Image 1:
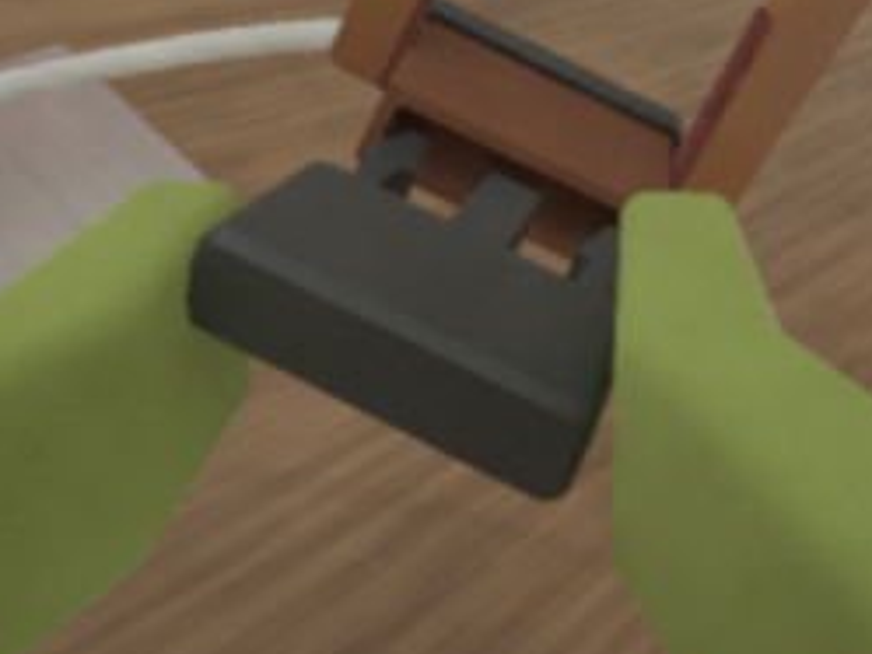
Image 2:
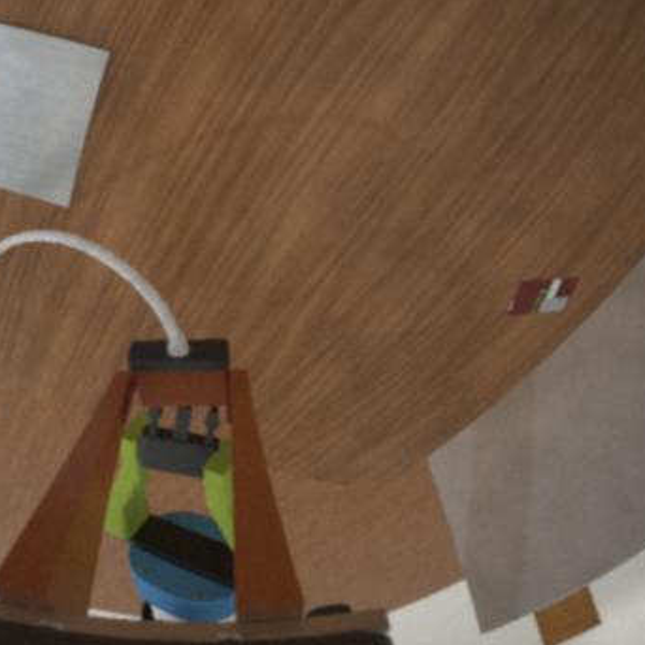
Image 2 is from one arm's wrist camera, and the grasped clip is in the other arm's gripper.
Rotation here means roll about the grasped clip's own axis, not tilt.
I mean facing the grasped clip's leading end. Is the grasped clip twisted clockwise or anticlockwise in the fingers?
anticlockwise

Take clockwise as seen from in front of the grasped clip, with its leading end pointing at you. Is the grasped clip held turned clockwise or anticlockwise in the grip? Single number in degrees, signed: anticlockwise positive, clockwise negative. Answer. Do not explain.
22

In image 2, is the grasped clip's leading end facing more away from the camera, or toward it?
toward

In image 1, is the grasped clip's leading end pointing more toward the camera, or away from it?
away
